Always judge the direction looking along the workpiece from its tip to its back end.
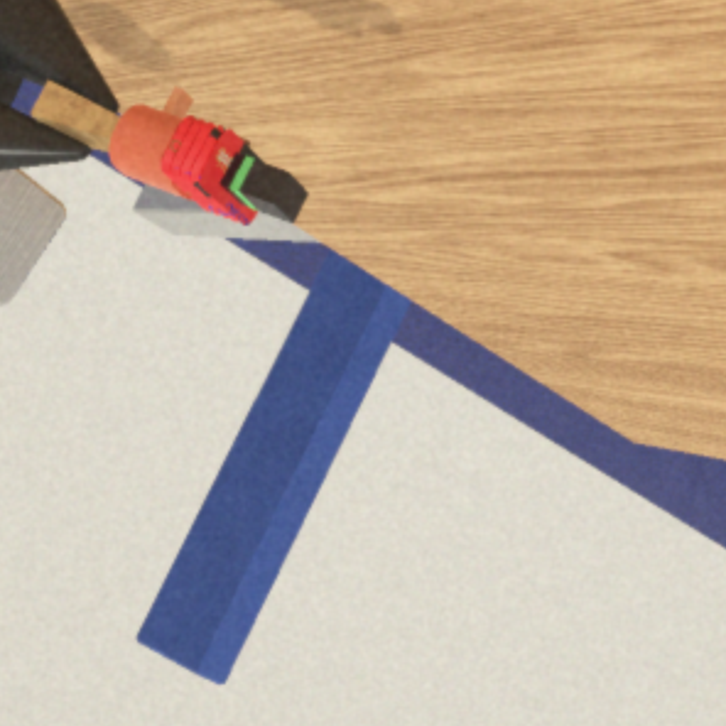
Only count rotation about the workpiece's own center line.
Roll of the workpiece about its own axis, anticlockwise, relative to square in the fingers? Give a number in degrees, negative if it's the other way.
+4.5
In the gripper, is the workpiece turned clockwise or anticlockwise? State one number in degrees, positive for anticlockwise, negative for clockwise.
+4.5
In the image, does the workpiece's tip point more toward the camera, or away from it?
Toward
